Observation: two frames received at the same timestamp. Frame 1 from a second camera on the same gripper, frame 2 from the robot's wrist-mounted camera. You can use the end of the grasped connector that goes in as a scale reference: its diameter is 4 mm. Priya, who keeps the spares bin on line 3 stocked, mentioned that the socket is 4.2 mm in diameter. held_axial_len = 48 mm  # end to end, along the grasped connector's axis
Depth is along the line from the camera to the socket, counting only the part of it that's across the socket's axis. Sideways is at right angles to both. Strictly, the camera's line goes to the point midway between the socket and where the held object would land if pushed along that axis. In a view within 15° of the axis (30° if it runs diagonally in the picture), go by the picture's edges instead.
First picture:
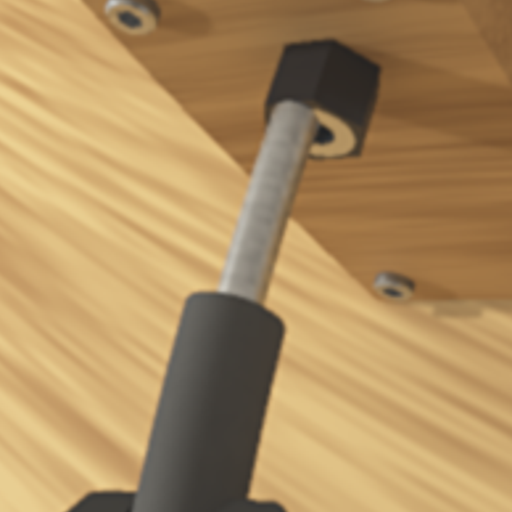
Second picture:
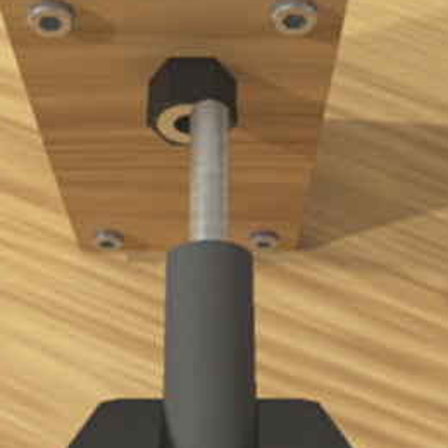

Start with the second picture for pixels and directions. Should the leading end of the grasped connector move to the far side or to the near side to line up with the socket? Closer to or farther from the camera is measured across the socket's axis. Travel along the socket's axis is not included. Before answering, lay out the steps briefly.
The second picture: tip at (209, 107), socket at (191, 124)
The first picture: tip at (298, 110), socket at (312, 131)
Let g be the gap along the axis, d the offset away from the second picture's camera, and s the offset to the right in the second picture
s ≈ 1.9 mm
In the second picture it looks -1.8 mm out along the axis: 0.83 g + 0.56 d - 0.01 s = -1.8
In the first picture it looks -1.7 mm across the axis (right is positive): 0.62 d + 0.78 s = -1.7
Solving: g = 1.3 mm, d = -5.1 mm
So: far side

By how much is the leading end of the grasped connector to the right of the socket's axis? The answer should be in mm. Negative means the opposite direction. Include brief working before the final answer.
Tip at (209, 107), socket at (191, 124)
Gap along the axis ≈ 1.3 mm
Pushed straight in, it lands at (209, 97)
Its miss has a component of 17.7 px right
Scale that way ≈ 9.12 px/mm
Offset = 17.7 / 9.12 = 1.9 mm
So: 1.9

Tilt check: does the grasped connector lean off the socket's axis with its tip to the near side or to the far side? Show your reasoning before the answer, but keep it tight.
If it were straight, the grasped connector would be seen about 54° from end-on
It's seen about 53° from end-on
Its tail end leans 54 - 53 = 1° to the near side, so its tip points to the far side
So: far side
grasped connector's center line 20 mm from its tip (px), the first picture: (228, 341)
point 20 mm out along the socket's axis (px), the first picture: (252, 354)
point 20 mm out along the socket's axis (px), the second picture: (189, 288)
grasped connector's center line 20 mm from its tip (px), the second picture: (209, 278)
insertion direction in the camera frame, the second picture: [0.00, -0.92, 0.38]
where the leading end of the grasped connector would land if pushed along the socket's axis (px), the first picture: (303, 96)

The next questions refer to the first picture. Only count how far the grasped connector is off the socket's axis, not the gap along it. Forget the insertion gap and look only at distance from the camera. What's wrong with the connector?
Too close to the camera.

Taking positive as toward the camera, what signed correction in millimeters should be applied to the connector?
-5.2 mm
